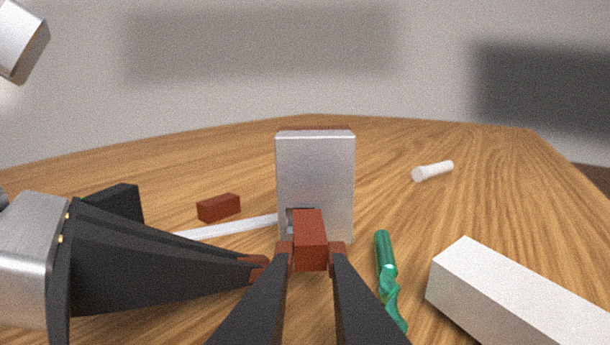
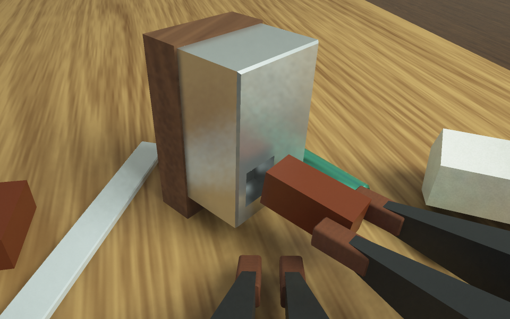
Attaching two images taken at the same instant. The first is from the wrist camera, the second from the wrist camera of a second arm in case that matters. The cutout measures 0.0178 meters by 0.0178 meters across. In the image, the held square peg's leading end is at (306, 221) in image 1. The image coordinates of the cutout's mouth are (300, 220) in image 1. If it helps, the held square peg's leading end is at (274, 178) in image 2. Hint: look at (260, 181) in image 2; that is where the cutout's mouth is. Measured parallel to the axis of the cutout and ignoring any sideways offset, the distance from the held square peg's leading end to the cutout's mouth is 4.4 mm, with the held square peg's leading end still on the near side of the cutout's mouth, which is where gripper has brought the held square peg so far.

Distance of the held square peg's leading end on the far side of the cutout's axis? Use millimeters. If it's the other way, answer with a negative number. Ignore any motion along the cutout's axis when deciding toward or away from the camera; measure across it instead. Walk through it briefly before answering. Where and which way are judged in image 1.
Image 1: leading end at (306, 221), cutout at (300, 220)
Image 2: leading end at (274, 178), cutout at (260, 181)
Let g be the gap along the axis, d the offset away from image 1's camera, and s the offset to the right in image 1
s ≈ 4.0 mm
In image 1 it looks -0.1 mm out along the axis: 0.4 g + 0.91 d - 0.02 s = -0.1
In image 2 it looks 4.7 mm out along the axis: 0.87 g + 0.32 d + 0.37 s = 4.7
Solving: g = 4.4 mm, d = -2.0 mm
So: -2.0

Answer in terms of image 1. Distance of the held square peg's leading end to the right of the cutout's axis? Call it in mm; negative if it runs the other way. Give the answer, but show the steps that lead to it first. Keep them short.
Leading end at (306, 221), cutout at (300, 220)
Gap along the axis ≈ 4.4 mm
Pushed straight in, it lands at (306, 218)
Its miss has a component of 6.3 px to the right
Scale that way ≈ 1.6 px/mm
Offset = 6.3 / 1.6 = 3.9 mm
So: 3.9

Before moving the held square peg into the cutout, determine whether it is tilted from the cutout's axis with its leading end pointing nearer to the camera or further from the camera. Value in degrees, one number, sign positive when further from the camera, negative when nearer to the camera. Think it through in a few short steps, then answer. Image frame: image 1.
If it were straight, the held square peg would be seen about 24° from end-on
It's seen about 30° from end-on
Its rear end leans 30 - 24 = 6° further from the camera, so its leading end points nearer to the camera
So: -6

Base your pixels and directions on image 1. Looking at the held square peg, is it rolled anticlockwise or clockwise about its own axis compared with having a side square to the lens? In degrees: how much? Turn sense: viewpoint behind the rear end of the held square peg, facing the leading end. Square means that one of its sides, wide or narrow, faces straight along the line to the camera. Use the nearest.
6 deg clockwise
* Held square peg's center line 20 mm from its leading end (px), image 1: (308, 238)
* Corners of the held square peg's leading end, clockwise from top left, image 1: (292, 209), (320, 208), (319, 232), (292, 233)
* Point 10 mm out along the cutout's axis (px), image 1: (299, 227)
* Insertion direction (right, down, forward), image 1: [0.04, -0.24, 0.97]
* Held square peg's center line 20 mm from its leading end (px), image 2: (314, 201)
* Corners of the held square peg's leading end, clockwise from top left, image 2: (265, 172), (288, 154), (281, 183), (259, 202)
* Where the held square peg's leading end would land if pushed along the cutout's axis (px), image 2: (266, 173)

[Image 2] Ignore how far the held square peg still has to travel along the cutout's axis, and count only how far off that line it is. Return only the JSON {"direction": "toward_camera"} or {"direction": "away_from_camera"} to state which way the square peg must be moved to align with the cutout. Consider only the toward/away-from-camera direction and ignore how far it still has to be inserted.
{"direction": "toward_camera"}
